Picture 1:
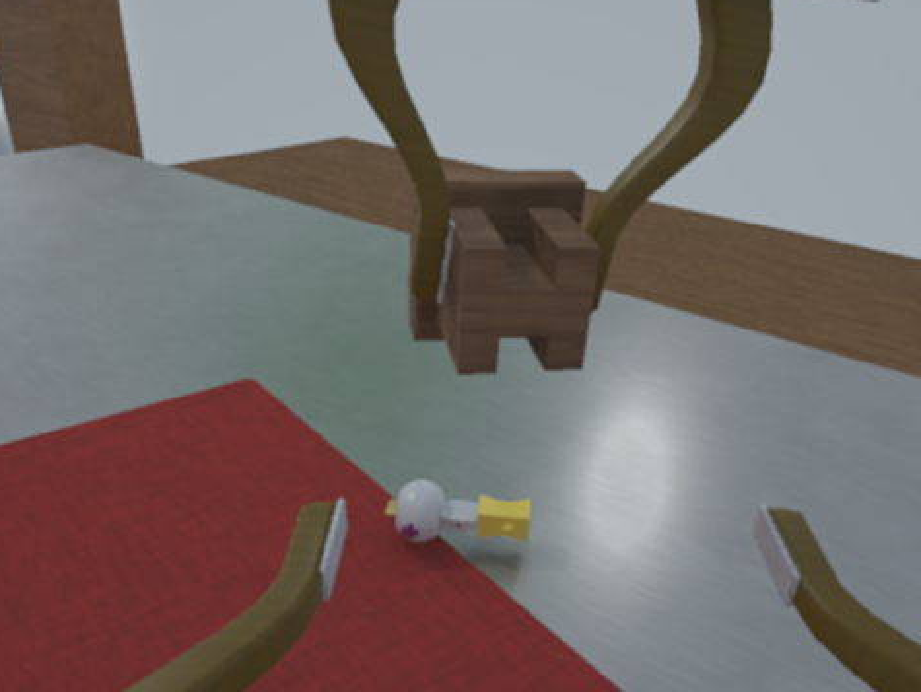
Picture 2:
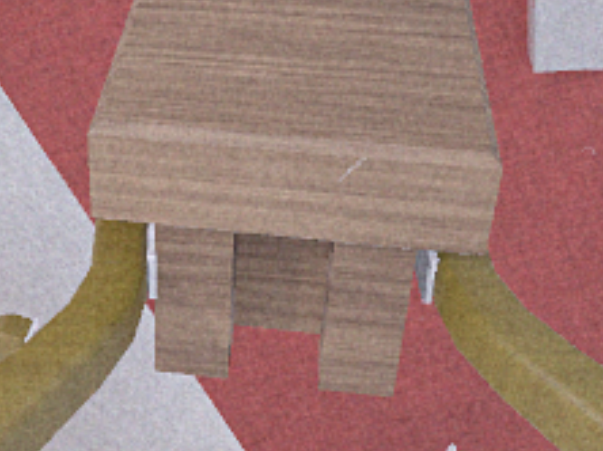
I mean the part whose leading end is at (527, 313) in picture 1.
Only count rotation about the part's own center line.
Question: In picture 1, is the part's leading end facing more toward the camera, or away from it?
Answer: Toward
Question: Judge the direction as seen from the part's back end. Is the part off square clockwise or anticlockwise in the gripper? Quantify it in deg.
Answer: 7 degrees clockwise
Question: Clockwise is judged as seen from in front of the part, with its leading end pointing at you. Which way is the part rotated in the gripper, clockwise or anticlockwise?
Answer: Anticlockwise
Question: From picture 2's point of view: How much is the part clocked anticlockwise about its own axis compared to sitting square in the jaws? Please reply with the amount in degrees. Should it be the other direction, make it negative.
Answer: -7
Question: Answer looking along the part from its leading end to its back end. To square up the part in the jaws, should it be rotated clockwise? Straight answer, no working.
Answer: Yes
